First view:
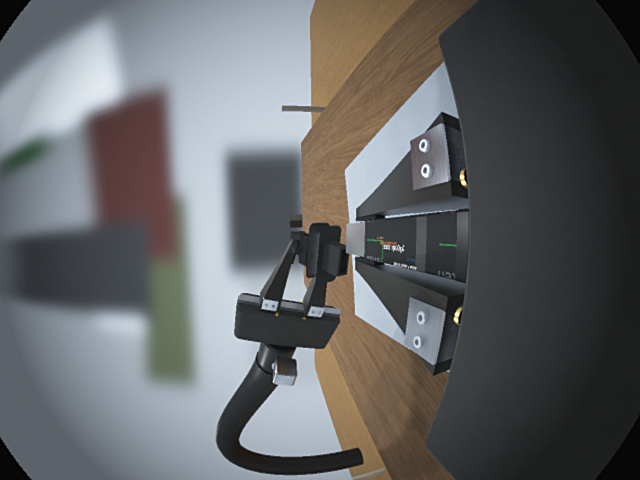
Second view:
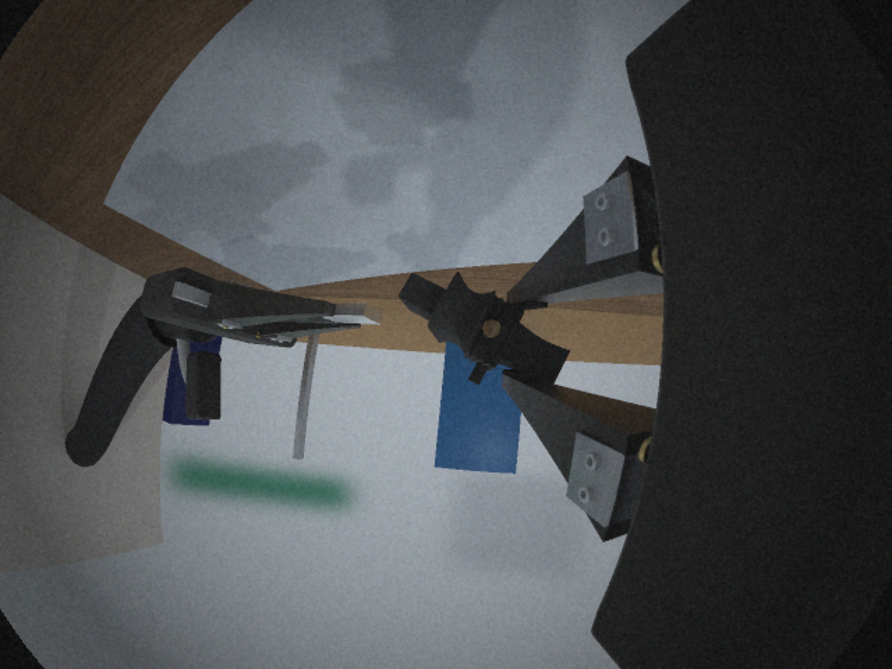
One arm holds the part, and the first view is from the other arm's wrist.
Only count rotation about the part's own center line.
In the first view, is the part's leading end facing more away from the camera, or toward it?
Toward

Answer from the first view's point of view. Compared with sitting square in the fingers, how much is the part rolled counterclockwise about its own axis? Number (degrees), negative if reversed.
11
